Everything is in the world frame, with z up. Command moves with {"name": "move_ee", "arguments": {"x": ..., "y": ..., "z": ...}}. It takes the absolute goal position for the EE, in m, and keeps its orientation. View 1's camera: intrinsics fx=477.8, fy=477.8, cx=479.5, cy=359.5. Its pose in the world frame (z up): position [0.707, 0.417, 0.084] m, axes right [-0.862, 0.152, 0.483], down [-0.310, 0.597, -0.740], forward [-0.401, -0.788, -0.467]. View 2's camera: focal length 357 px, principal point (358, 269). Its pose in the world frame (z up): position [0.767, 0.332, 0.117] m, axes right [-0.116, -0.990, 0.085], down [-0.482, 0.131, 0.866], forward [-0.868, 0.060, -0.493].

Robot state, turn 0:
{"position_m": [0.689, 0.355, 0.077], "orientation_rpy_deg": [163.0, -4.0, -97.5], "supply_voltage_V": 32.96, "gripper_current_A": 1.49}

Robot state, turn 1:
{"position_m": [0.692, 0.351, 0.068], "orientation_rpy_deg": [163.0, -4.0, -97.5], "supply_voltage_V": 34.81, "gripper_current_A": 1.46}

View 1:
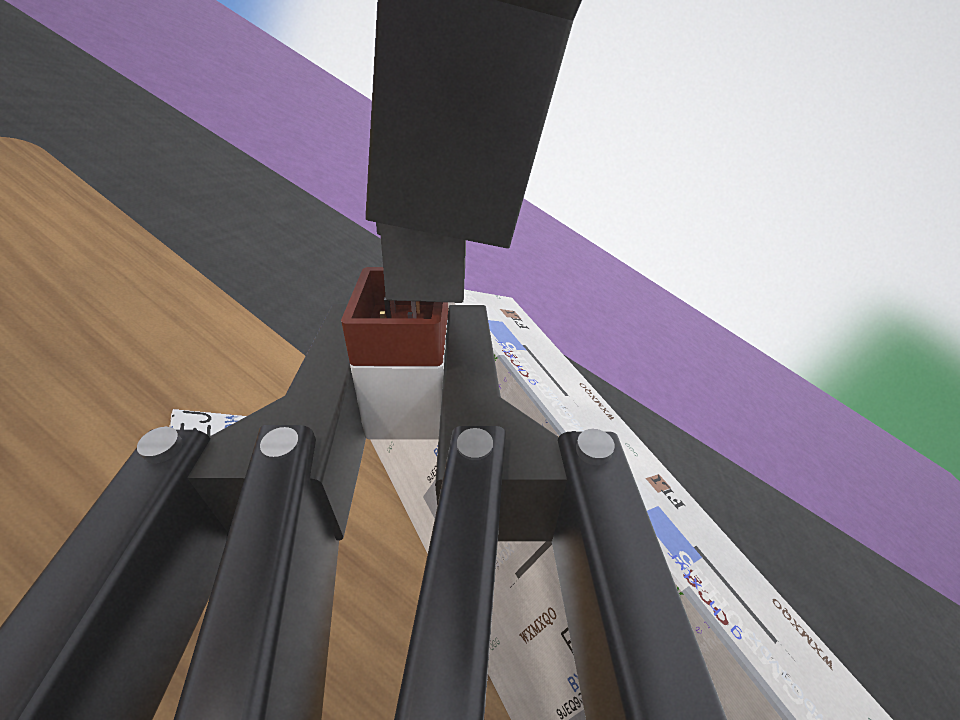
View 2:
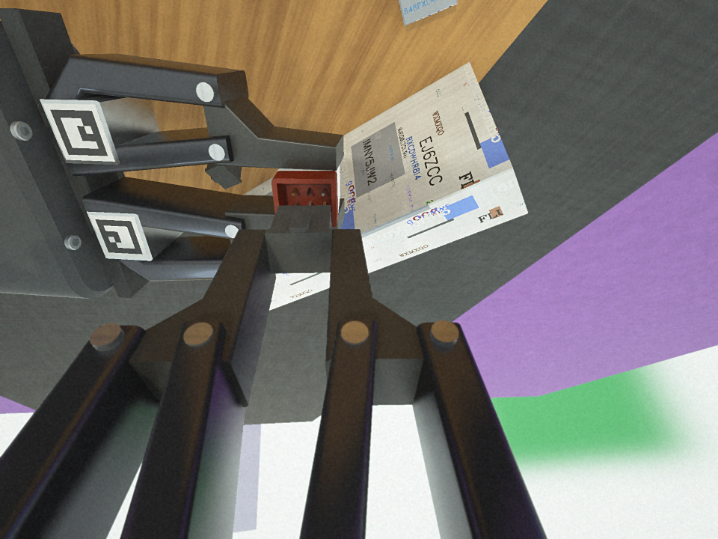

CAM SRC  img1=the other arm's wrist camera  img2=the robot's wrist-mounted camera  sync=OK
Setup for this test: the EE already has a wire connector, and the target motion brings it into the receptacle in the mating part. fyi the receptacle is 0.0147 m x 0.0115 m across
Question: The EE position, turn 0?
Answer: [0.689, 0.355, 0.077]

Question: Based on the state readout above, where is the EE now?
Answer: [0.692, 0.351, 0.068]

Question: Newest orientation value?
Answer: [163.0, -4.0, -97.5]
